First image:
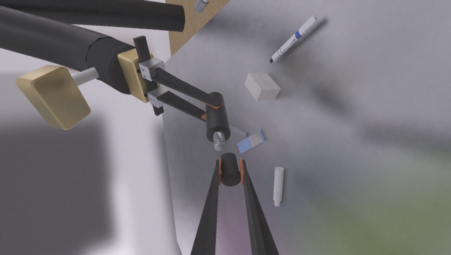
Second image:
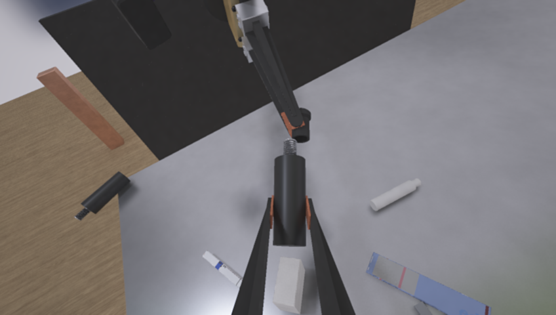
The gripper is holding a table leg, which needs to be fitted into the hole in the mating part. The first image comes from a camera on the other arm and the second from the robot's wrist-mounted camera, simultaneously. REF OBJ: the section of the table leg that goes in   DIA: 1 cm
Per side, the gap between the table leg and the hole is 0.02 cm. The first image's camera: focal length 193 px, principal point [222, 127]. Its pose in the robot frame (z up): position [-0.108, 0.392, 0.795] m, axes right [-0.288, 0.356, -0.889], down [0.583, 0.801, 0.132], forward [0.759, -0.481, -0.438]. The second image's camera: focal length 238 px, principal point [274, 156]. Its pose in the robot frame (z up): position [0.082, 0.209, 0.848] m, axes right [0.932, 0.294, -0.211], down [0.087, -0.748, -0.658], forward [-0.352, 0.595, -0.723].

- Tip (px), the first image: [220, 147]
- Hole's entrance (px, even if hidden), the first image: [228, 157]
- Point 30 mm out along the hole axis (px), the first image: [224, 133]
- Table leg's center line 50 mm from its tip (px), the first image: [215, 111]
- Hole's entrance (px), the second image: [300, 139]
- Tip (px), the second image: [290, 141]
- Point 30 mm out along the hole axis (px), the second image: [301, 176]
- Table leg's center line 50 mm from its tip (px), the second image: [289, 210]
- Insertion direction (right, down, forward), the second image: [0.02, -0.92, 0.38]
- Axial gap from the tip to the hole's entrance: 5.3 mm
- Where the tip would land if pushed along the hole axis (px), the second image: [290, 134]
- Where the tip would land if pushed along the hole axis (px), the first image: [220, 152]
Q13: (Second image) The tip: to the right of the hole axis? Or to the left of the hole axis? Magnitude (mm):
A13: Left, 8.0 mm
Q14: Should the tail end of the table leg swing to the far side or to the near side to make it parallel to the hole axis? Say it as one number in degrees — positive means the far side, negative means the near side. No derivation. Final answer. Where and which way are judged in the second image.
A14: 0
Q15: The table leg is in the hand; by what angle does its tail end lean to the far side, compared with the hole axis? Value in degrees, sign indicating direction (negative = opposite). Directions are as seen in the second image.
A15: 0
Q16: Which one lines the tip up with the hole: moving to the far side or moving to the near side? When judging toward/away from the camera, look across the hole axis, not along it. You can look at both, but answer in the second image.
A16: Far side
